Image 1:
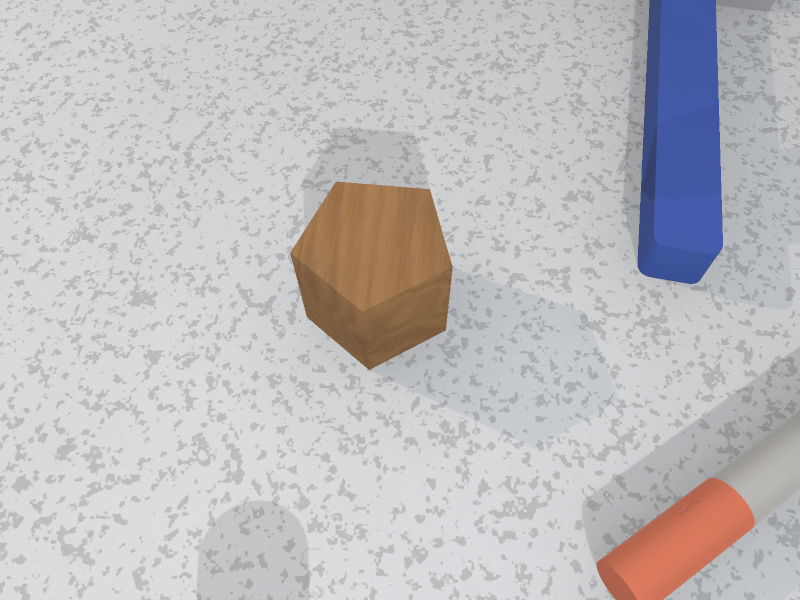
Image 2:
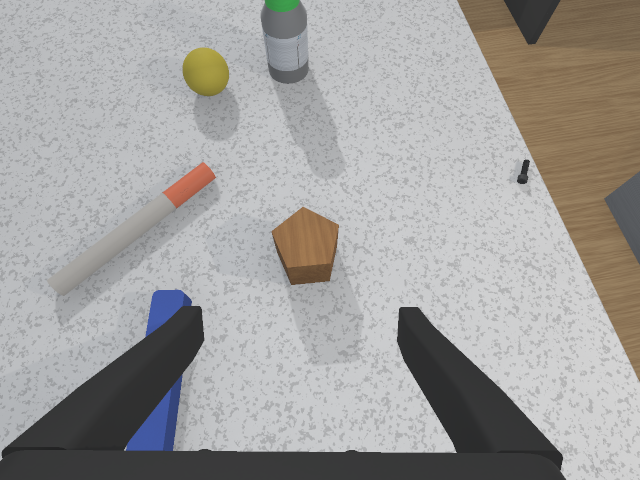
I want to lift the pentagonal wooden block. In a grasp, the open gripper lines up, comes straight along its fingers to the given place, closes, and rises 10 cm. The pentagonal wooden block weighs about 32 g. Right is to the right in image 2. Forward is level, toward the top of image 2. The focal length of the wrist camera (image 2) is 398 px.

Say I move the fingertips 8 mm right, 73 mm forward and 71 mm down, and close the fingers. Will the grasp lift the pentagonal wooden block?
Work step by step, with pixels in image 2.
Open fingertips: (253, 240) and (382, 241)
Their height above the table: 27 mm
Way in: clear.
The fingers overlap it by 22 mm from their tips.
Width at the pads: 46 mm
Once gripped, the pads press on it head-on.
Weight: about 32 g
Center of mass: (307, 248)
The pads can hold that.
Answer: Yes

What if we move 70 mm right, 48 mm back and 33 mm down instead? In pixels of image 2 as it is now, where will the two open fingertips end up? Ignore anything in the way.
(353, 437) and (539, 439)

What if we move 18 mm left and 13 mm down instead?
(173, 329) and (356, 330)
